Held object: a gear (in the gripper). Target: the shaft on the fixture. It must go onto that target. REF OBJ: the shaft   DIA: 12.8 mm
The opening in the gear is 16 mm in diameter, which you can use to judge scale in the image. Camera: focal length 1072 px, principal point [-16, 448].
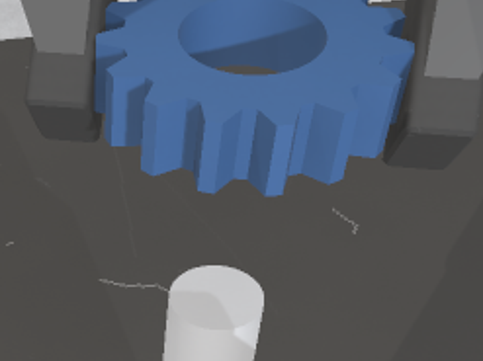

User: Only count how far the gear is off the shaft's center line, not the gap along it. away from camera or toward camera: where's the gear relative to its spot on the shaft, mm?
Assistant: away from camera, 1.1 mm

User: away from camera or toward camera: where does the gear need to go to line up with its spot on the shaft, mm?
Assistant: toward camera, 1.1 mm

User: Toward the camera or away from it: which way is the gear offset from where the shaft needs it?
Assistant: Away
